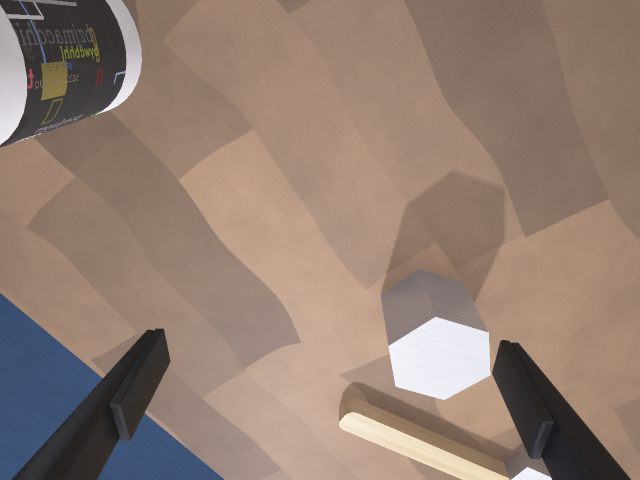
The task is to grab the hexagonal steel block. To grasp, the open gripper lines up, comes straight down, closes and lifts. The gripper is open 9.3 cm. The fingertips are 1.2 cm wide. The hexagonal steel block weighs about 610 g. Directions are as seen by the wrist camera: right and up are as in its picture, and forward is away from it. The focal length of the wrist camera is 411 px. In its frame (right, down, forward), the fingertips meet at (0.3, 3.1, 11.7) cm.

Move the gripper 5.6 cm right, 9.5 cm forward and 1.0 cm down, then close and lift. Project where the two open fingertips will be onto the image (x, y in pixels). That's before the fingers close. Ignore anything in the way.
(343, 316) and (524, 322)

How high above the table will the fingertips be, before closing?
2.2 cm

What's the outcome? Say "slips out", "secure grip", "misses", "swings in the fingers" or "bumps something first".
secure grip
